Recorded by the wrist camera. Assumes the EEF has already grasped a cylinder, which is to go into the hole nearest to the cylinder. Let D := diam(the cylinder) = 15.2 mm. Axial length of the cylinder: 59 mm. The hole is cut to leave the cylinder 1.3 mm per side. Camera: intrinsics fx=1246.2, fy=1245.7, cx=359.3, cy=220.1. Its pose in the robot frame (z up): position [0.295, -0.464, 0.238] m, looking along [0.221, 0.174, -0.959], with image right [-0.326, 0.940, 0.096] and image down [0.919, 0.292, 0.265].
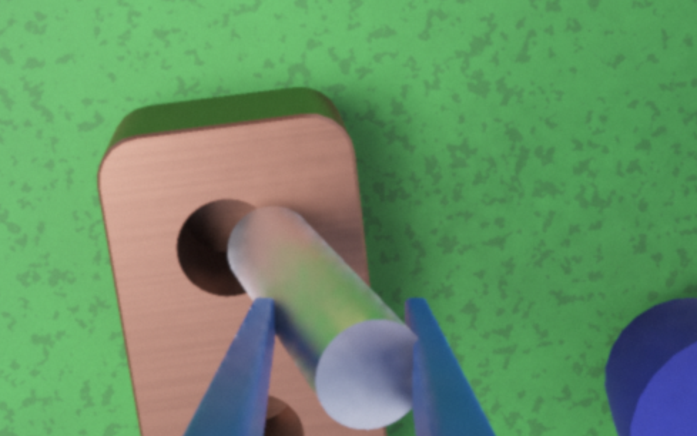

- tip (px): x=270, y=248
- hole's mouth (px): x=227, y=248
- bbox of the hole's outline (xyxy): [176, 198, 279, 296]
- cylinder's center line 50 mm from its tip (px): x=352, y=349
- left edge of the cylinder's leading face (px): x=227, y=252
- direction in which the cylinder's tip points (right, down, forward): [-0.29, -0.26, 0.92]
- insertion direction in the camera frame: [-0.10, -0.26, 0.96]
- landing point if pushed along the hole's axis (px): x=270, y=245
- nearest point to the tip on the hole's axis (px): x=227, y=251
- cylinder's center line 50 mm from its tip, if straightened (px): x=281, y=354
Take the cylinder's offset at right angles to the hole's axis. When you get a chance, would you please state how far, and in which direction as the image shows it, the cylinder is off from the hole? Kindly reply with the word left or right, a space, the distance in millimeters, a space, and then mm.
right 7.4 mm
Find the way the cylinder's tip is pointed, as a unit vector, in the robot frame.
[0.06, -0.18, -0.98]
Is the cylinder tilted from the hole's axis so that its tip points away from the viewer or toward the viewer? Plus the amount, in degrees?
toward, 0.2°
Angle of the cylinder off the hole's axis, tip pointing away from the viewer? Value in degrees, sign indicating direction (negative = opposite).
-0.2
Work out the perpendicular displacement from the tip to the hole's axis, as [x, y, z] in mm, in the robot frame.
[2.7, -6.9, 0.0]
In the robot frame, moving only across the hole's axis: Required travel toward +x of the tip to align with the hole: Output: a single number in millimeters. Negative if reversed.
2.7
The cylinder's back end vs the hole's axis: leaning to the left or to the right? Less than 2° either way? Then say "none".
right
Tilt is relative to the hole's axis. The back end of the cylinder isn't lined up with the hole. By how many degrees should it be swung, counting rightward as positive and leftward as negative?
-11.2°
